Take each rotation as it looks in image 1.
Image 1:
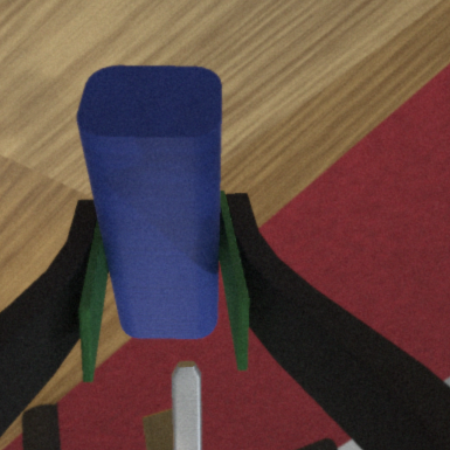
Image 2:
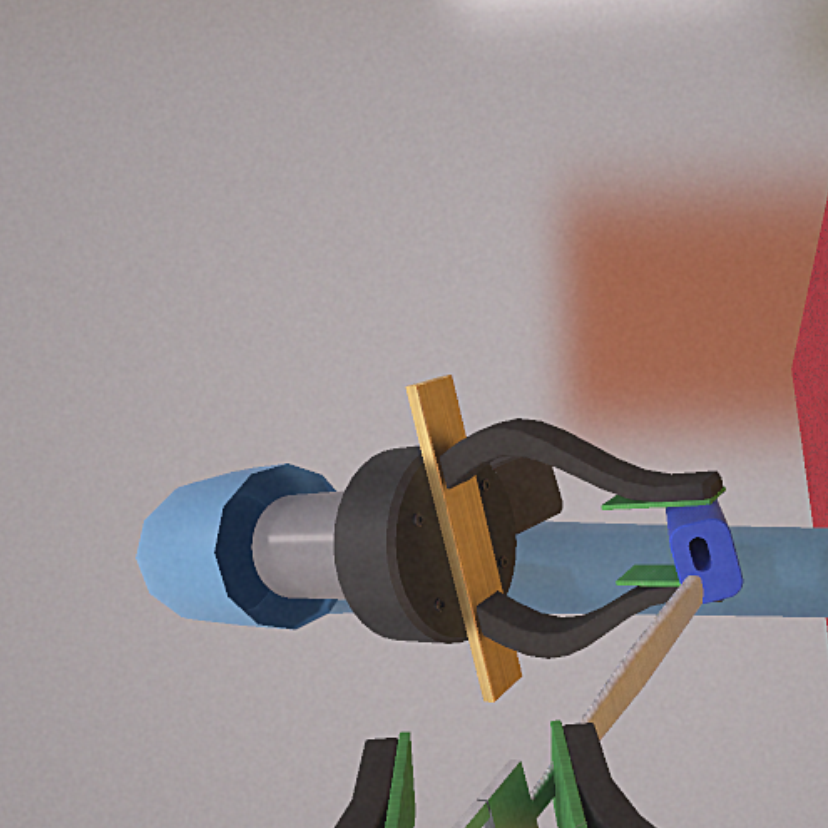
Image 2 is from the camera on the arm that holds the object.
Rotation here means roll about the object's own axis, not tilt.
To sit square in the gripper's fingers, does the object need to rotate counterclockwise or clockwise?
Counterclockwise
